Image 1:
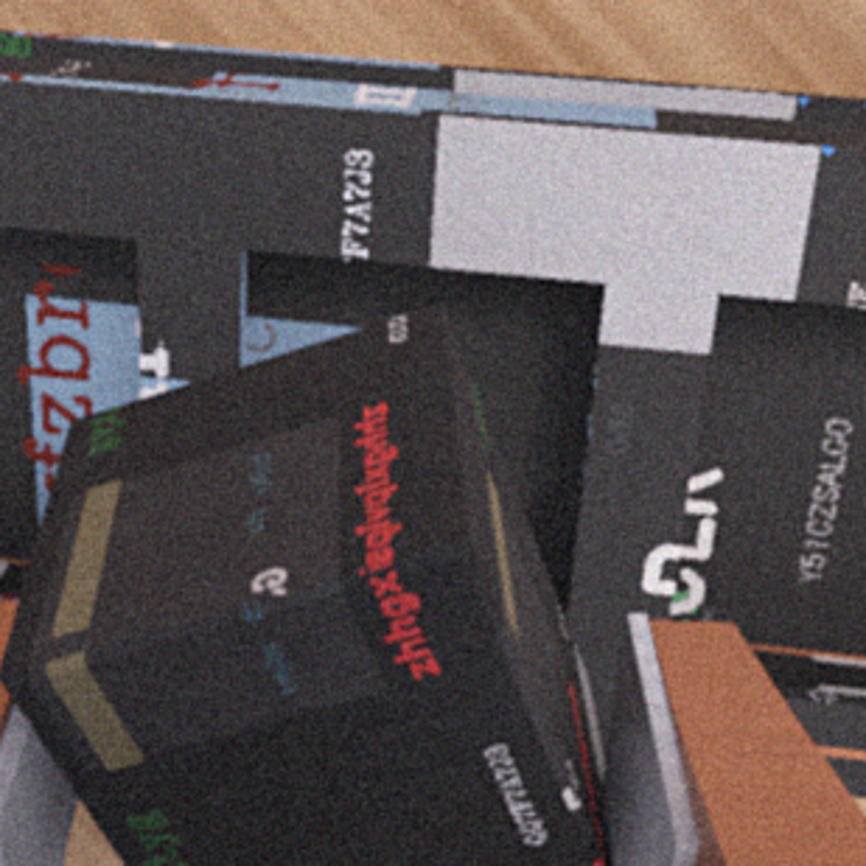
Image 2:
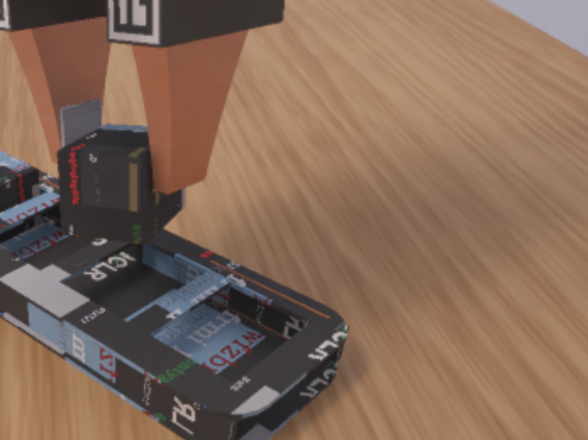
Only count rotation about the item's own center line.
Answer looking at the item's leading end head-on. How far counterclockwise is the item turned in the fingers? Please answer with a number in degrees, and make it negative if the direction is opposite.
-21.8

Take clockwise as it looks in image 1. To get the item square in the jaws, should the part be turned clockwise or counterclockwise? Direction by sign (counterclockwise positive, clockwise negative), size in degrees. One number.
-21.8

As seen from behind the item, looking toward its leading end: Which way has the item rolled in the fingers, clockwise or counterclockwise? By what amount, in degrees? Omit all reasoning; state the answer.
counterclockwise, 21.8°
